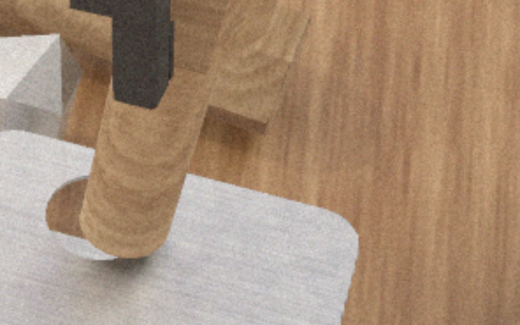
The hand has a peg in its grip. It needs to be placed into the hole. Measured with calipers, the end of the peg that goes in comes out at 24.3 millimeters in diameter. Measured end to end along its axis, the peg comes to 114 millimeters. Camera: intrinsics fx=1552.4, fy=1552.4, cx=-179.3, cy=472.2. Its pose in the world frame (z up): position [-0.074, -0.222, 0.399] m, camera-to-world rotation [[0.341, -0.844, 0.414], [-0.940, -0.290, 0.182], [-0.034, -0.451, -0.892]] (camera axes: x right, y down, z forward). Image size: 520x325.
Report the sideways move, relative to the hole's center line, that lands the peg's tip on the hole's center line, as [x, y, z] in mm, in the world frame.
[3.4, 7.8, 0.0]

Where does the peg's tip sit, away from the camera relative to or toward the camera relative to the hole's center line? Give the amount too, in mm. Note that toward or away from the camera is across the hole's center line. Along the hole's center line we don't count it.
Toward, 4 mm

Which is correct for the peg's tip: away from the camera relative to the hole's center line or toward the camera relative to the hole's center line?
Toward

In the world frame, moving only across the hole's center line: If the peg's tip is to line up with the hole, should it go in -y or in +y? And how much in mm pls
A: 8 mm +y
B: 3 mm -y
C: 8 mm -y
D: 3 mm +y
A

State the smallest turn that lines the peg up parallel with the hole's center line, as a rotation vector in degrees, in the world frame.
[-1, -5, 0]

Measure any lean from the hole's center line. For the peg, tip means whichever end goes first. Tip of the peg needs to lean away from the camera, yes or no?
Yes

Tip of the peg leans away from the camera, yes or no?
No

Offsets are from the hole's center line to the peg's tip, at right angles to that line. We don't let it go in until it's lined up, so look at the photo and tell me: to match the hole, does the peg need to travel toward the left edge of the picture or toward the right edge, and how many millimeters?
Toward the left edge, 7 mm

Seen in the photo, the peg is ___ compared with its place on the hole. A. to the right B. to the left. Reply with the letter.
A

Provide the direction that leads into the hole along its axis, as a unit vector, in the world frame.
[0.00, 0.00, -1.00]
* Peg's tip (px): [124, 223]
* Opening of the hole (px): [97, 216]
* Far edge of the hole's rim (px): [107, 175]
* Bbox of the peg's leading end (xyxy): [80, 189, 169, 258]
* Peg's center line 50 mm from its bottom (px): [160, 89]
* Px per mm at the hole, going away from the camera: 2.9
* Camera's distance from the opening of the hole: 44.2 cm
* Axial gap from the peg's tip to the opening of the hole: 5 mm
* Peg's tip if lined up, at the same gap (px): [99, 206]
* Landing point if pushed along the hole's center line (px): [122, 233]
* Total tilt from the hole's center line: 5°
